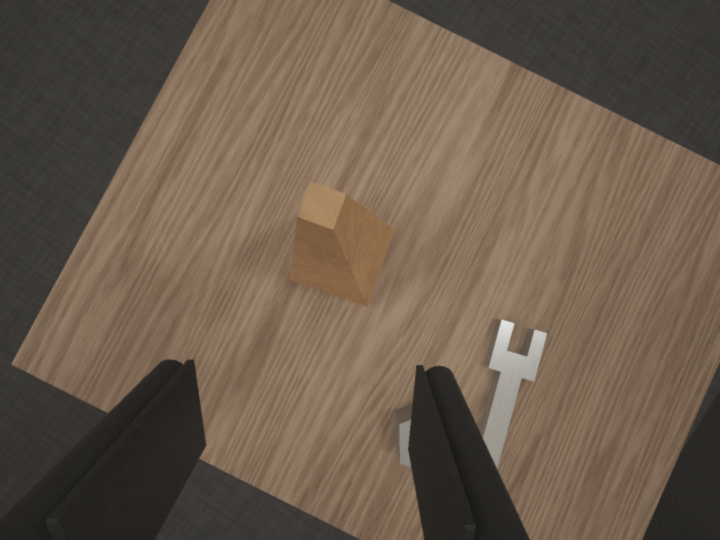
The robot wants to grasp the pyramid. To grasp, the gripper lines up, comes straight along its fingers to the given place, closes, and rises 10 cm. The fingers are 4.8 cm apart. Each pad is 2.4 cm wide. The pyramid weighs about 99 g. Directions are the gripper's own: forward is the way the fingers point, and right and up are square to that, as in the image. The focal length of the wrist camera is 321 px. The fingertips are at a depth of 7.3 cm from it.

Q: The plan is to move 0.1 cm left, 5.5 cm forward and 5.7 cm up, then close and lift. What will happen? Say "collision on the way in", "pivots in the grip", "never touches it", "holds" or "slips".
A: slips
